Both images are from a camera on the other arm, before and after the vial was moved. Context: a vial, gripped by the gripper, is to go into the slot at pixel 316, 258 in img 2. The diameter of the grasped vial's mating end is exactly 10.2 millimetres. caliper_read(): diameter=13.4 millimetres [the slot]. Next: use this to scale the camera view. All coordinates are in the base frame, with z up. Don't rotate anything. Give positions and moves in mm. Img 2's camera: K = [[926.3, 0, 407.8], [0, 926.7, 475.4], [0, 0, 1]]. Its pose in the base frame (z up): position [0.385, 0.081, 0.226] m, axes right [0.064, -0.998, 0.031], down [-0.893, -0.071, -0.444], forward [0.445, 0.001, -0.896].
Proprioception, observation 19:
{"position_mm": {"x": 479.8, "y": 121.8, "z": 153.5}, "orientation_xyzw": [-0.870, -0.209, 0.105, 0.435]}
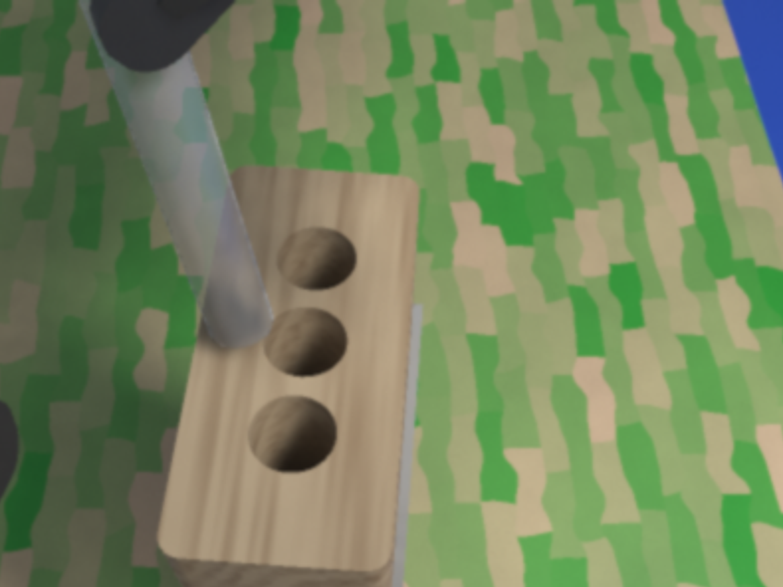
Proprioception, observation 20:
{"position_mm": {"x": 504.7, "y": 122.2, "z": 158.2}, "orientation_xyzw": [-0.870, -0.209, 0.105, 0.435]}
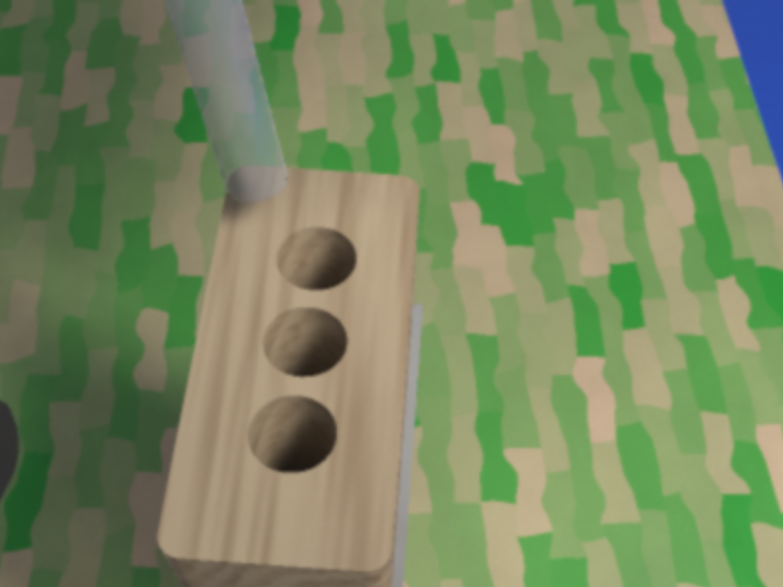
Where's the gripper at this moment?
{"x": 504.7, "y": 122.2, "z": 158.2}

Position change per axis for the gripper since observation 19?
{"x": 24.9, "y": 0.4, "z": 4.7}
